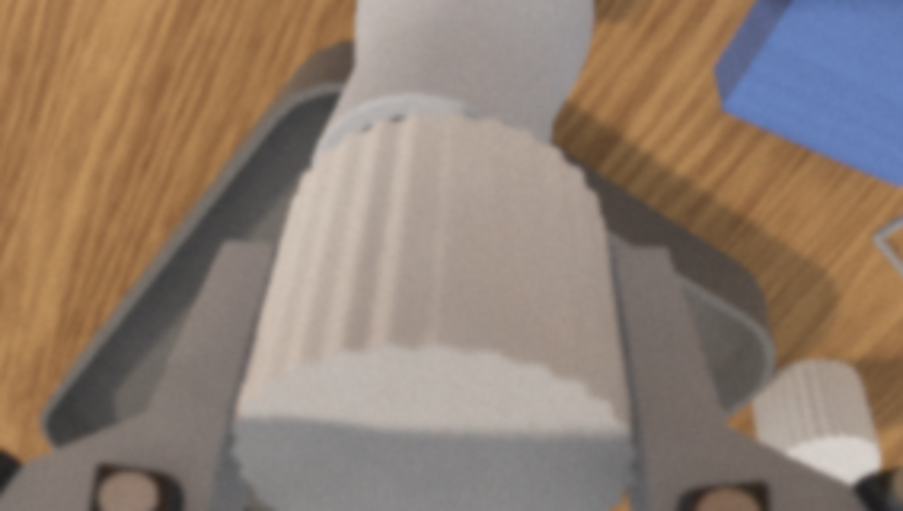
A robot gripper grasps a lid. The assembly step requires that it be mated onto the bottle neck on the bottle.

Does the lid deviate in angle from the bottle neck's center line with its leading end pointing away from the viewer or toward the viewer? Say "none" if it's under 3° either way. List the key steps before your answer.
Leading end at [446, 240]
30 mm back along its center line: [432, 468]
If it were straight, that would be at [395, 457]
The difference has a component of 3.6 px away from the viewer
At about 6.83 px/mm, that's 3.6 / 6.83 = 0.5 mm
Its rear end leans asin(0.5 / 30) = 1° that way, so its leading end points toward the viewer
Answer: none
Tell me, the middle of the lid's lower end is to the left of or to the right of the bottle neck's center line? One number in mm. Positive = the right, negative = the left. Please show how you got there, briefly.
Leading end at [446, 240], bottle neck at [425, 197]
Gap along the axis ≈ 10.9 mm
Pushed straight on, it lands at [460, 181]
Its miss has a component of 29.7 px to the right
Scale that way ≈ 8.6 px/mm
Offset = 29.7 / 8.6 = 3.5 mm
Answer: +3.5
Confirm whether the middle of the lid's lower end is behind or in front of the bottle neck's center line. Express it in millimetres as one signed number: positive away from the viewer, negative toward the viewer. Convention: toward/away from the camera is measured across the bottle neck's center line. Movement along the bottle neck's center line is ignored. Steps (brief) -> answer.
Leading end at [446, 240], bottle neck at [425, 197]
Gap along the axis ≈ 10.9 mm
Pushed straight on, it lands at [460, 181]
Its miss has a component of 23.6 px toward the viewer
Scale that way ≈ 6.71 px/mm
Offset = 23.6 / 6.71 = 3.5 mm
Answer: -3.5
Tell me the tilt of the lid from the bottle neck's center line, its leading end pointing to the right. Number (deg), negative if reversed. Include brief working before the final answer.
Leading end at [446, 240]
30 mm back along its center line: [432, 468]
If it were straight, that would be at [395, 457]
The difference has a component of 39.1 px to the right
At about 12.23 px/mm, that's 39.1 / 12.23 = 3.2 mm
Its rear end leans asin(3.2 / 30) = 6° that way, so its leading end points to the left
Answer: -6
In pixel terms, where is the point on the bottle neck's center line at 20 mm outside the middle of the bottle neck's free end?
[393, 311]
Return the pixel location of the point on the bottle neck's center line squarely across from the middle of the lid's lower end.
[409, 255]
